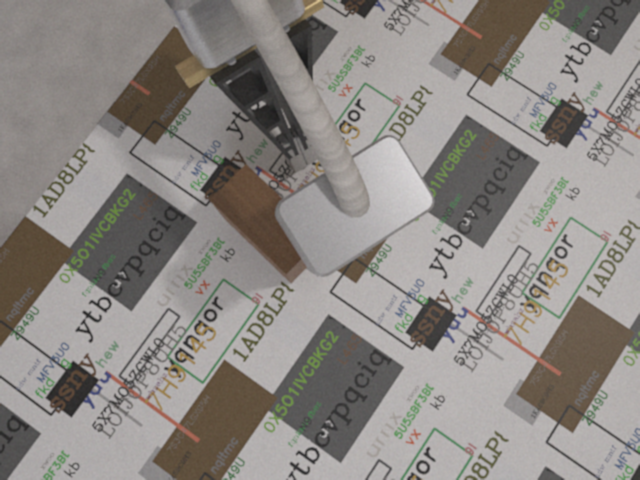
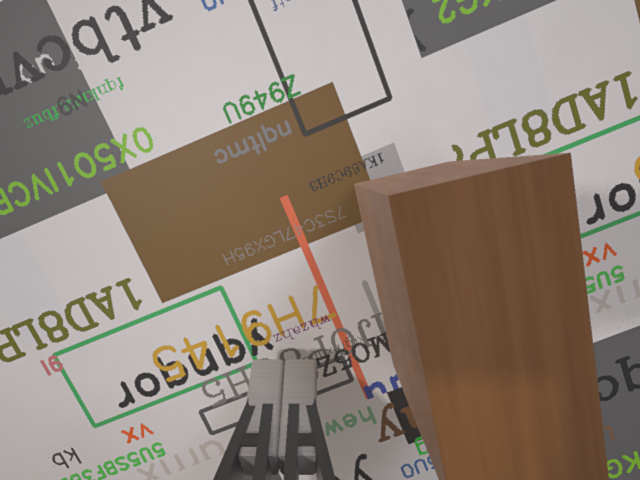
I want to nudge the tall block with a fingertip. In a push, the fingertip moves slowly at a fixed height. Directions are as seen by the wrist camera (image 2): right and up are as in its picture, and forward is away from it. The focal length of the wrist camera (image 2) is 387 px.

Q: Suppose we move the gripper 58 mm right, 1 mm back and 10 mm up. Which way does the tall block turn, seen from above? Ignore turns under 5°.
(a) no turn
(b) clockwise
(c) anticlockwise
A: c
